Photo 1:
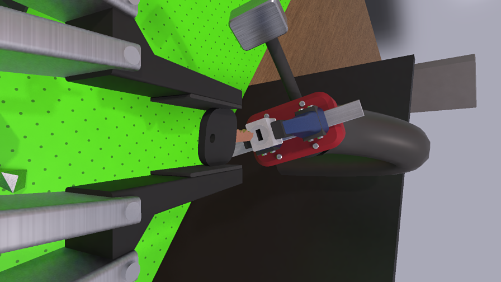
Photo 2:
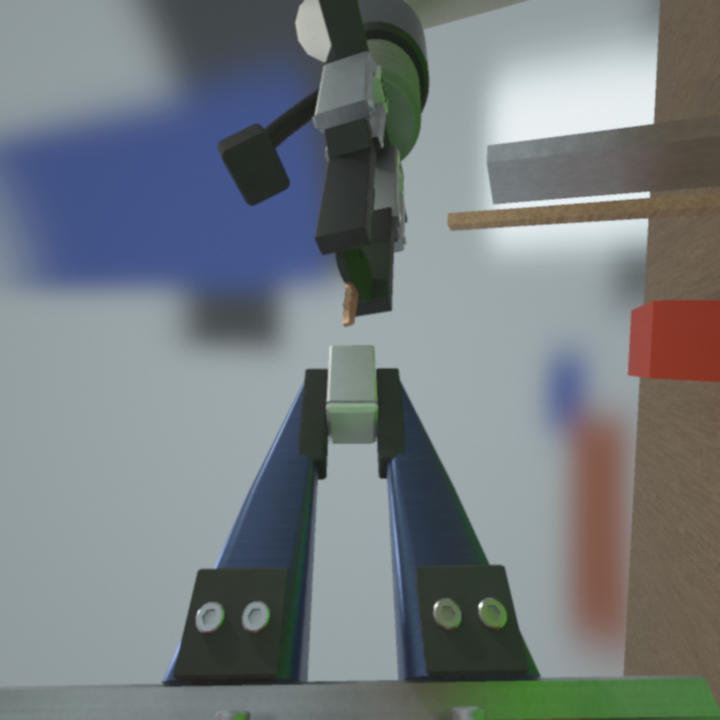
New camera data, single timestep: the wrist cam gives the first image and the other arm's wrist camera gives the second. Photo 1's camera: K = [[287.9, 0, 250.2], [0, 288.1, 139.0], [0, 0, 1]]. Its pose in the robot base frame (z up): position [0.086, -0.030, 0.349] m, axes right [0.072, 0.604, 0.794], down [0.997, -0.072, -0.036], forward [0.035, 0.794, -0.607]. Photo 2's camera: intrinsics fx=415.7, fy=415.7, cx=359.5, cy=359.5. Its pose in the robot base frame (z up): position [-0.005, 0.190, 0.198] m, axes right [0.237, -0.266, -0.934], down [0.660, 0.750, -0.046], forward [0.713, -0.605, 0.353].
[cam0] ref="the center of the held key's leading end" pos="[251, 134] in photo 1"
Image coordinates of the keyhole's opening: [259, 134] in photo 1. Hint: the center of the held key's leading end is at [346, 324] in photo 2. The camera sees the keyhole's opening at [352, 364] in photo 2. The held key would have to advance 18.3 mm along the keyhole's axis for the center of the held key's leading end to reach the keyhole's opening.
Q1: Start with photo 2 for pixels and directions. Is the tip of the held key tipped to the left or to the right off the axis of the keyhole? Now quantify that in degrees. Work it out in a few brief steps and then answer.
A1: Tip at [346, 324]
30 mm back along its center line: [354, 271]
If it were straight, that would be at [347, 273]
The difference has a component of 7.3 px to the right
At about 2.54 px/mm, that's 7.3 / 2.54 = 2.9 mm
Its rear end leans asin(2.9 / 30) = 6° that way, so its tip points to the left
=> 6° left

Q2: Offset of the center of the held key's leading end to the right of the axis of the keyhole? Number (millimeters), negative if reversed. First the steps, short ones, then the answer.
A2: Tip at [346, 324], keyhole at [352, 364]
Gap along the axis ≈ 18.3 mm
Pushed straight in, it lands at [346, 363]
Its miss has a component of 6.2 px to the left
Scale that way ≈ 3.16 px/mm
Offset = 6.2 / 3.16 = 2.0 mm
=> -2.0

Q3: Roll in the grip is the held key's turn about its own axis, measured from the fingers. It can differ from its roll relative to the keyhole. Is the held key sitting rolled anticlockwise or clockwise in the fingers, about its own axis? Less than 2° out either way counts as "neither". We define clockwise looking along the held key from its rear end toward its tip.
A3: clockwise

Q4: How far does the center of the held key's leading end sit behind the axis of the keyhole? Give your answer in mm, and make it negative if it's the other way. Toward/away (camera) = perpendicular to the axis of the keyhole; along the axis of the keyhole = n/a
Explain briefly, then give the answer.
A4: Photo 2: tip at [346, 324], keyhole at [352, 364]
Photo 1: tip at [251, 134], keyhole at [259, 134]
Let g be the gap along the axis, d the offset away from photo 2's camera, and s the offset to the right in photo 2
s ≈ -2.0 mm
In photo 2 it looks 13.9 mm out along the axis: 0.74 g - 0.67 d - 0.01 s = 13.9
In photo 1 it looks -0.9 mm across the axis (down is positive): 0.98 d + 0.19 s = -0.9
Solving: g = 18.3 mm, d = -0.5 mm
=> -0.5

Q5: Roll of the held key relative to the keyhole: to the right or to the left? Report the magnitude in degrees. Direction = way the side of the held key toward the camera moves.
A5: 24° left
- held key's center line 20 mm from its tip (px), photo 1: [233, 135]
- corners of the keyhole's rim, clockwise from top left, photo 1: [255, 130], [259, 128], [263, 139], [258, 141]
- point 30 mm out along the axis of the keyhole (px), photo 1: [240, 137]
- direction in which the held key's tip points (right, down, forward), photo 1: [0.45, -0.05, 0.89]
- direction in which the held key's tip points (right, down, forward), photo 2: [-0.08, 0.75, -0.65]
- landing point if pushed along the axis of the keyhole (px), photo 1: [261, 133]

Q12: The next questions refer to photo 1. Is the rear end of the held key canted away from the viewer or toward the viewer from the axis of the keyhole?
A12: away

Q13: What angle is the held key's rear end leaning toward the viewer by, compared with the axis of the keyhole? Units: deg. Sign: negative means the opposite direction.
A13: -6
